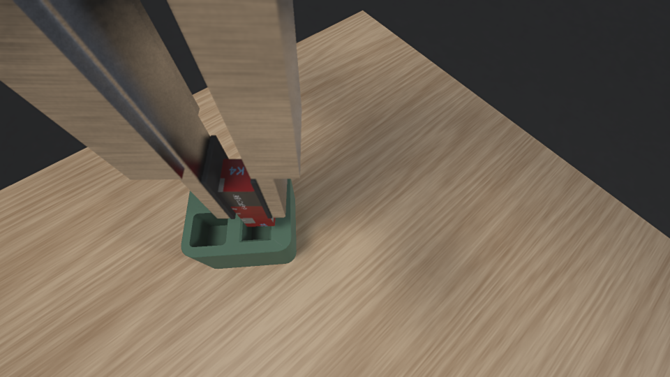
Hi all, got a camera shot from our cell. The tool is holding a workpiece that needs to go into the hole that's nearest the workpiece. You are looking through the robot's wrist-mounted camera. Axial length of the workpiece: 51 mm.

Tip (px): (262, 213)
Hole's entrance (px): (255, 226)
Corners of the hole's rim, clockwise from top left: (242, 214), (269, 212), (269, 238), (241, 240)
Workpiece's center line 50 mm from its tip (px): (240, 175)
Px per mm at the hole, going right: 1.6
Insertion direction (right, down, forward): [-0.05, 0.43, 0.90]
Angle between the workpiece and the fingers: 1.9 degrees
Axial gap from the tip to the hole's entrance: 11.6 mm
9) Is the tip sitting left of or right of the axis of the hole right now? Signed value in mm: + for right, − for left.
5.8
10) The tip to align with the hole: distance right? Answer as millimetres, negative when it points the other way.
-5.8
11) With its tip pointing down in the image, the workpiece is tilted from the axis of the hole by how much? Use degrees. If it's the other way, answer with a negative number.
-0.4
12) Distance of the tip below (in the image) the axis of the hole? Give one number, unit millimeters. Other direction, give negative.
-4.7
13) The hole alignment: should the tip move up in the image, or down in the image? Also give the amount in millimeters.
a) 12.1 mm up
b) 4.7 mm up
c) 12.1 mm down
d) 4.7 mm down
d
